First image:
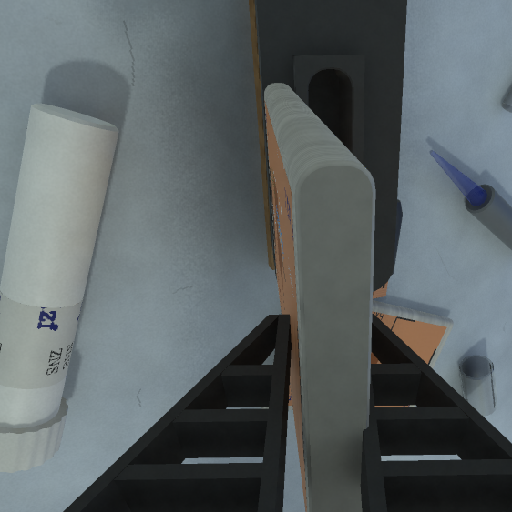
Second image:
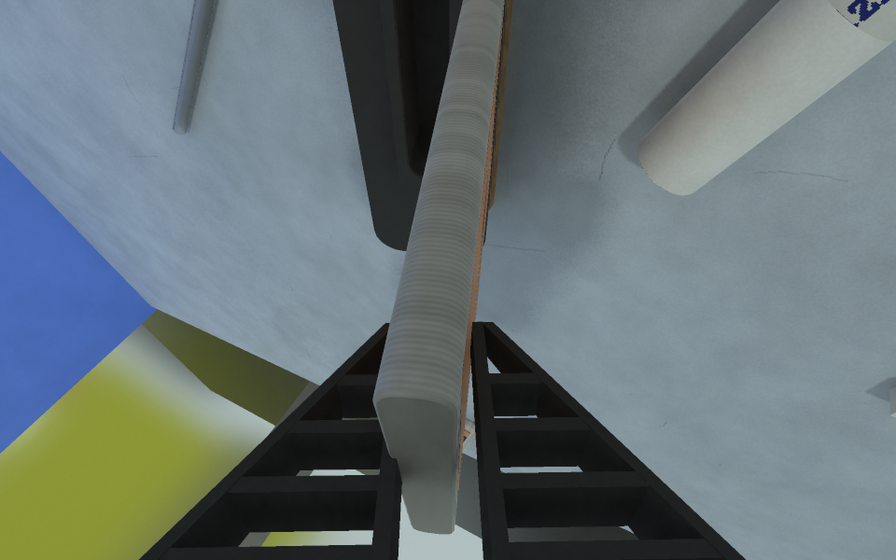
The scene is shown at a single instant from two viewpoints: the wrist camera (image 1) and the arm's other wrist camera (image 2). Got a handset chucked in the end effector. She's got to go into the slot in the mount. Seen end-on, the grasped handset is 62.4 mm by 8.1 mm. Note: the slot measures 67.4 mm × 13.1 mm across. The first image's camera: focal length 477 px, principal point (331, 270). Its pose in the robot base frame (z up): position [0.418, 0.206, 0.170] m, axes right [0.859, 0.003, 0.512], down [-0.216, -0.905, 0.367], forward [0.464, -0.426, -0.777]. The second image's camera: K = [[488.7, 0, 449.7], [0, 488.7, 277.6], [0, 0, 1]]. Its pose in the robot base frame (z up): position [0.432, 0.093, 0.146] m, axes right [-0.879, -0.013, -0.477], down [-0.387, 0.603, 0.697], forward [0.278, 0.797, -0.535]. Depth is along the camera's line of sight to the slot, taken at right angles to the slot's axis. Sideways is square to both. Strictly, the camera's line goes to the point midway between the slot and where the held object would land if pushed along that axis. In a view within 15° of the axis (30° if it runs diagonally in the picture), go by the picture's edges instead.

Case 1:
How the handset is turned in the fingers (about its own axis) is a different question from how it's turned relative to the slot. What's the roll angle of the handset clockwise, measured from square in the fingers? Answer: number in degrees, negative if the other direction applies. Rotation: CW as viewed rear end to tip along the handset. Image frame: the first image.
-1
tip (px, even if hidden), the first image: (283, 190)
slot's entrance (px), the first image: (331, 183)
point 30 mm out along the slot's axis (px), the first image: (349, 213)
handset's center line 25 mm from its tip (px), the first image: (289, 216)
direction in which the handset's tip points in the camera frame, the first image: [-0.16, -0.43, 0.89]
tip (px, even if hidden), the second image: (481, 89)
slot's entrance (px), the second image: (425, 82)
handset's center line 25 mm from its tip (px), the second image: (473, 149)
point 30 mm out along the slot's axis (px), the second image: (406, 152)
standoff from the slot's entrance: 2.7 mm
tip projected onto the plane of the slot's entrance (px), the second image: (482, 83)
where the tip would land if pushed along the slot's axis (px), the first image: (283, 188)
